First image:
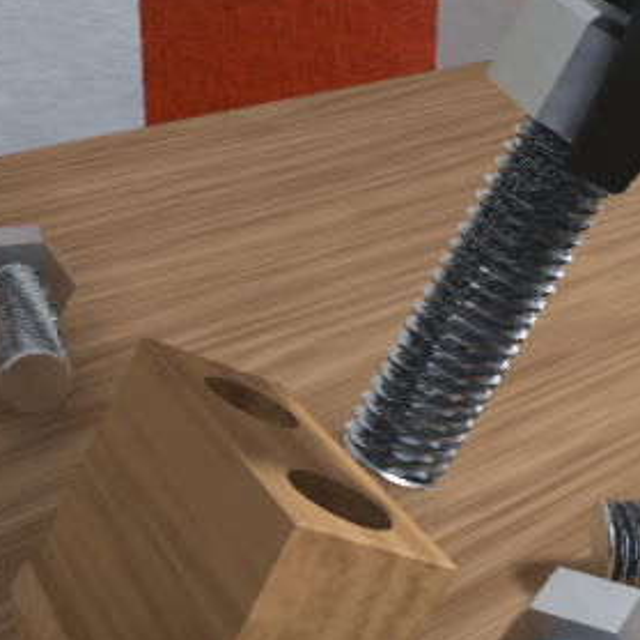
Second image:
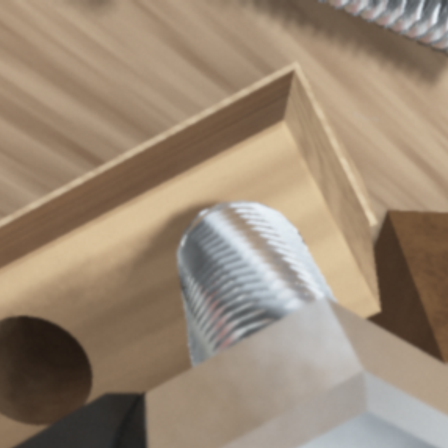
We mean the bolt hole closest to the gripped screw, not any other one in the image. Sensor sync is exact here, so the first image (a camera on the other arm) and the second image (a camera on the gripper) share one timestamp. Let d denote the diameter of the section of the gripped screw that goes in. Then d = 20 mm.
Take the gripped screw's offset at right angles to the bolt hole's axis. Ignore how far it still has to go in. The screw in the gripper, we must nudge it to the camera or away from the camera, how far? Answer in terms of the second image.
Away from the camera, 4.4 mm.
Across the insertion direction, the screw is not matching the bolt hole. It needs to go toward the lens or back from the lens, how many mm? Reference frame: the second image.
Back from the lens, 4.4 mm.
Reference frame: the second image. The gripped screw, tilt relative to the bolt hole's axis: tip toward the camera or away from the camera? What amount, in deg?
Away, 3 degrees
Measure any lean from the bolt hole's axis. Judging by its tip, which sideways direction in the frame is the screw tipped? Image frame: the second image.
Left
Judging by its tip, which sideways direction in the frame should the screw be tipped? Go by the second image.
Right
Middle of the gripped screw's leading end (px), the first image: (388, 459)
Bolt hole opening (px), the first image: (340, 499)
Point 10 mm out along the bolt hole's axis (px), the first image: (365, 451)
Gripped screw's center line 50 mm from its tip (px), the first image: (527, 222)
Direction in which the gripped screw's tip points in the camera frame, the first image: [-0.48, 0.82, 0.33]
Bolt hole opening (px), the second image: (245, 266)
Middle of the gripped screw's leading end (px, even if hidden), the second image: (240, 260)
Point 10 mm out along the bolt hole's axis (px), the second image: (241, 287)
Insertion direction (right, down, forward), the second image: [0.00, -0.48, 0.88]
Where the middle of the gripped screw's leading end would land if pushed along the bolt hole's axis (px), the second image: (245, 240)
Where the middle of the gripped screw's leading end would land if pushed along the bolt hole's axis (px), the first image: (362, 510)
